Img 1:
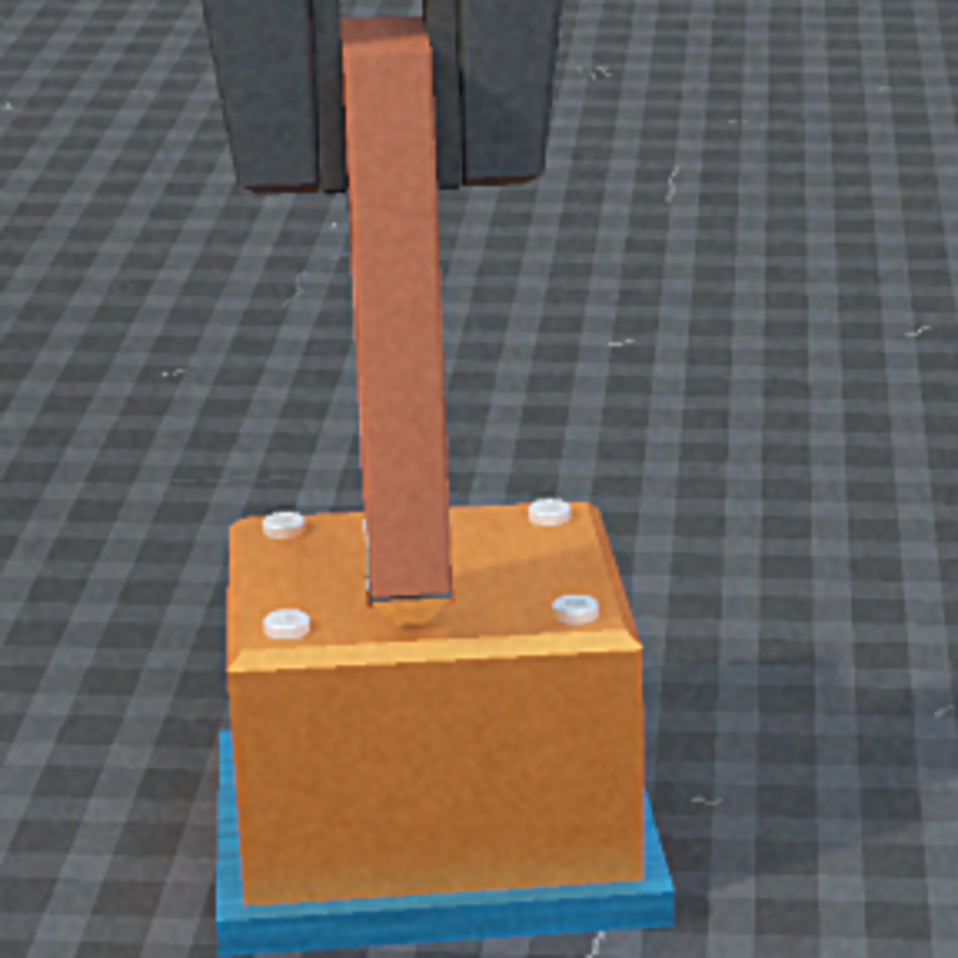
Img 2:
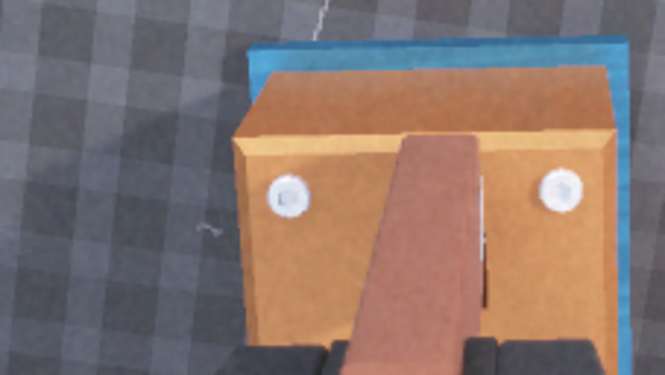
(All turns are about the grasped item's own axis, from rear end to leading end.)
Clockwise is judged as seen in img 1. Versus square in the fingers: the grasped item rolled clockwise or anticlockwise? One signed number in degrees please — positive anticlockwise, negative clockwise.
0.0
